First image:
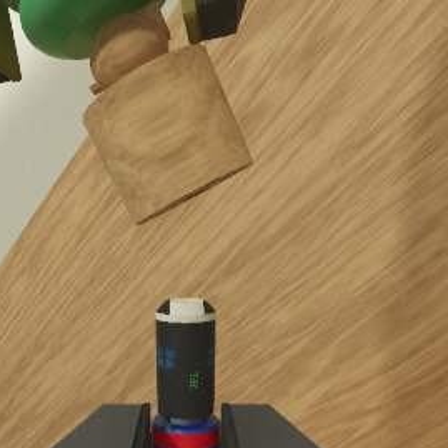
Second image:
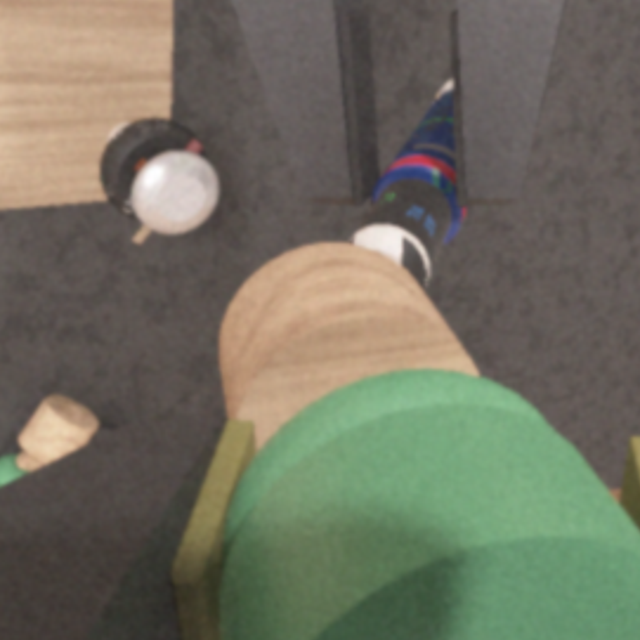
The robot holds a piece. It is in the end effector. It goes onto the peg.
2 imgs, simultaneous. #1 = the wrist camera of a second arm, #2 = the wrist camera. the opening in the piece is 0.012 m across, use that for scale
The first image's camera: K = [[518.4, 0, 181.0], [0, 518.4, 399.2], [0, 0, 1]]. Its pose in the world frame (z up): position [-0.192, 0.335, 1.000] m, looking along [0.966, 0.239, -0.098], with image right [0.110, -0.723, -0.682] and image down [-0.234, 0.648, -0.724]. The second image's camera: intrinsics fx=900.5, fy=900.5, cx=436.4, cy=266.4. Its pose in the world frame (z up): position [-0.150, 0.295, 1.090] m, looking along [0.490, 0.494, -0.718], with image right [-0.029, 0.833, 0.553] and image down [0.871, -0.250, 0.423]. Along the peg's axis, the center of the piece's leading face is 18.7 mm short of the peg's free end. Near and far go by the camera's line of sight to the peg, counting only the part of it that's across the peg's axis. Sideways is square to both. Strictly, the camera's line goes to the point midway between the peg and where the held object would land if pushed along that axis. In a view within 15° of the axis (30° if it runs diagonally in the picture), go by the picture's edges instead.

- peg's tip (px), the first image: [185, 300]
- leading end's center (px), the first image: [193, 195]
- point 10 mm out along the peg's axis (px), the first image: [185, 246]
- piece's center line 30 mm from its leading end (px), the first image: [112, 18]
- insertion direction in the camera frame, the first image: [0.00, 0.95, 0.31]
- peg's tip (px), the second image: [379, 276]
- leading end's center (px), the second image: [328, 342]
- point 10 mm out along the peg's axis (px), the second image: [360, 312]
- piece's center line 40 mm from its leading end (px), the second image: [427, 587]
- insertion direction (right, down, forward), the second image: [0.17, -0.41, 0.89]
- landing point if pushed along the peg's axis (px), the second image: [368, 271]
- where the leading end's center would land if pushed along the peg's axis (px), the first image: [192, 300]
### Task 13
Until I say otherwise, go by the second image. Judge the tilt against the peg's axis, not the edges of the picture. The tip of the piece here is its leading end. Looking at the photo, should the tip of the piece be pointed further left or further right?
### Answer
It should be pointed further right.
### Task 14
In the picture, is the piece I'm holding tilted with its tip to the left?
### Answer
Yes
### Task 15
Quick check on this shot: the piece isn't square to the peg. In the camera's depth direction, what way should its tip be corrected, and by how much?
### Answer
Toward the camera, 16°
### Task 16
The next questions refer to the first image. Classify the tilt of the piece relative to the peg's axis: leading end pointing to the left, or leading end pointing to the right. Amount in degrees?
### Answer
right, 26 degrees
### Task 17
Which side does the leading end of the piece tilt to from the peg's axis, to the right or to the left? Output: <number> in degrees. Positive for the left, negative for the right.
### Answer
-26
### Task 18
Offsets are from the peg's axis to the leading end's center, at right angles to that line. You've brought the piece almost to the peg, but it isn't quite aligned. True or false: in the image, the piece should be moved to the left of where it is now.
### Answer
True
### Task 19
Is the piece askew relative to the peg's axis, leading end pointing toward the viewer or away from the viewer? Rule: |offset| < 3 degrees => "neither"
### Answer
neither
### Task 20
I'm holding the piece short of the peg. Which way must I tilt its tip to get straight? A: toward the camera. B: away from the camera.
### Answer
A
